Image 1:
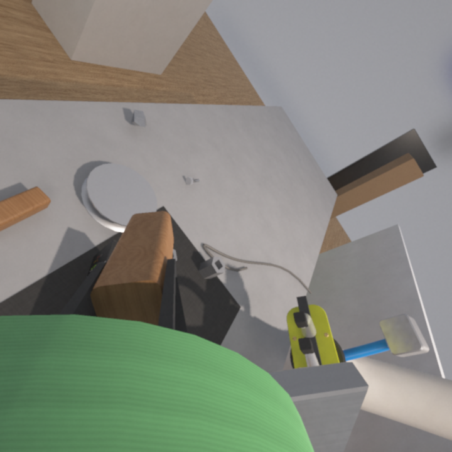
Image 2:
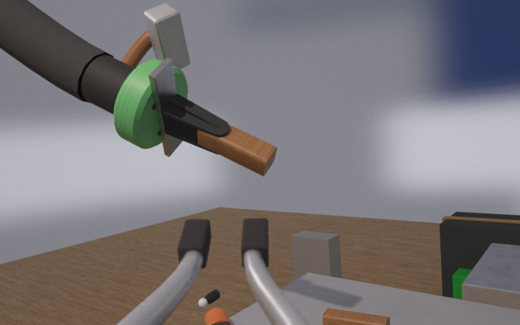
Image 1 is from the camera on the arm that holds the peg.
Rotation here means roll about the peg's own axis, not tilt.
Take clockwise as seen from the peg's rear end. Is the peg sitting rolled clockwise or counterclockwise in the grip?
Counterclockwise

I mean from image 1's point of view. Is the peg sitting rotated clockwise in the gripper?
No

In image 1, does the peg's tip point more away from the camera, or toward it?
Away

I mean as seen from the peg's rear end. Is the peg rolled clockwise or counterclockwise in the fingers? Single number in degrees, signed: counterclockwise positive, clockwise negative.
5
